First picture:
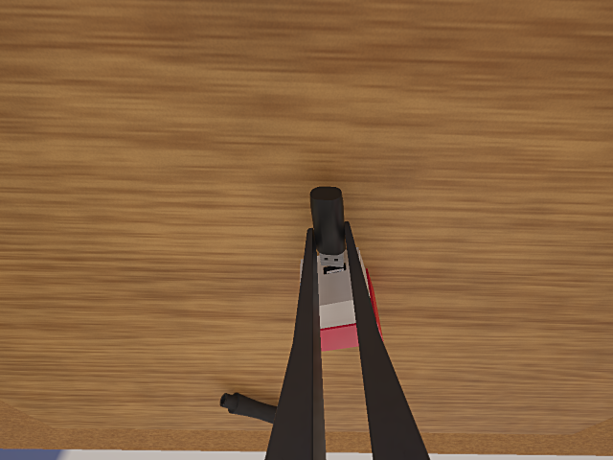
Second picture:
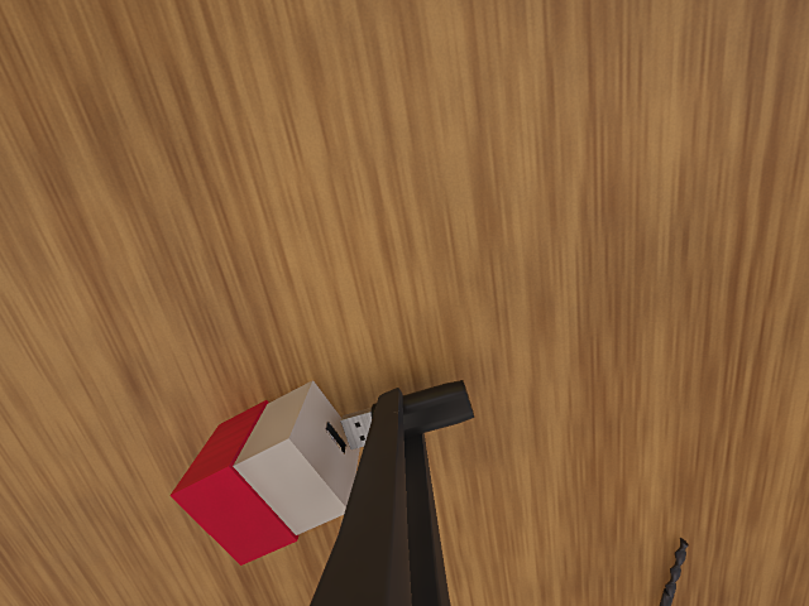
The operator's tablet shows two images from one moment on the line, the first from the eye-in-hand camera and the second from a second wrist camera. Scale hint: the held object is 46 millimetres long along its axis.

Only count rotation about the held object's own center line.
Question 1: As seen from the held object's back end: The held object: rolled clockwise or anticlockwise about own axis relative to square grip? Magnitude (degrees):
Clockwise, 13 deg
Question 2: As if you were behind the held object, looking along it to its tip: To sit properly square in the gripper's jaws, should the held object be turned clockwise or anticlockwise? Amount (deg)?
Anticlockwise, 13 deg
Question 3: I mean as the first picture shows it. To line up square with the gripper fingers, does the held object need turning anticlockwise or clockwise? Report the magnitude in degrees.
Anticlockwise, 13 deg
